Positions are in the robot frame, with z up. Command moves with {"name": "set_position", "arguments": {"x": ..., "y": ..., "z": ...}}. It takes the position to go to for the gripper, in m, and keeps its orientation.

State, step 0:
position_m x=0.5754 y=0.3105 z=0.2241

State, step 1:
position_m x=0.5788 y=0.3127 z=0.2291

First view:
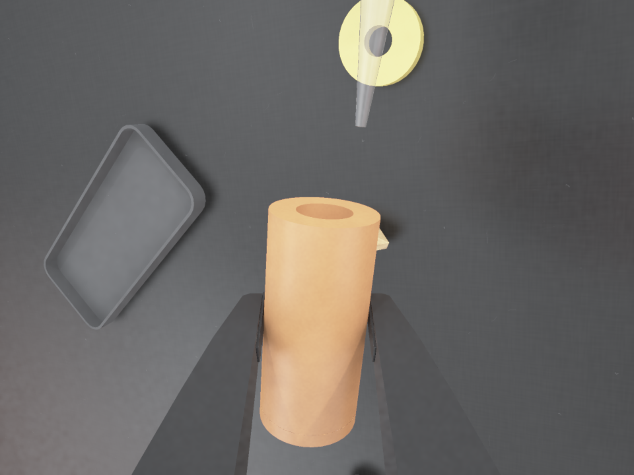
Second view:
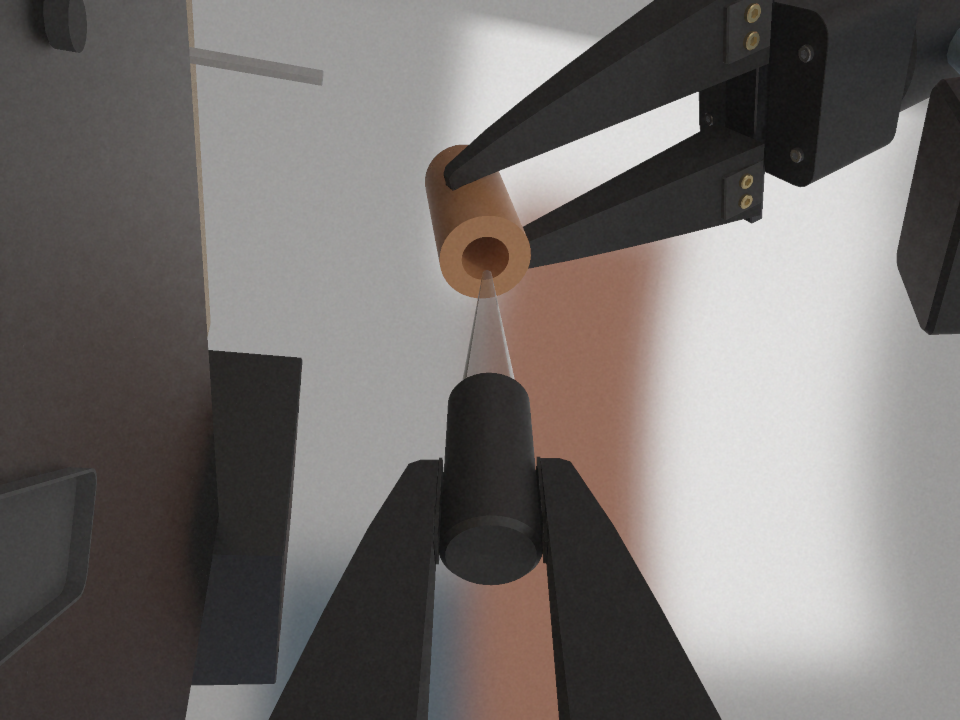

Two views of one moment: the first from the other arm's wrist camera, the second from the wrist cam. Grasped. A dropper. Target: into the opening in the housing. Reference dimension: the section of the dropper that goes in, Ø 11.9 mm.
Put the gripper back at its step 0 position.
{"name": "set_position", "arguments": {"x": 0.5754, "y": 0.3105, "z": 0.2241}}
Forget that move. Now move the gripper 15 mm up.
{"name": "set_position", "arguments": {"x": 0.5788, "y": 0.3127, "z": 0.2441}}
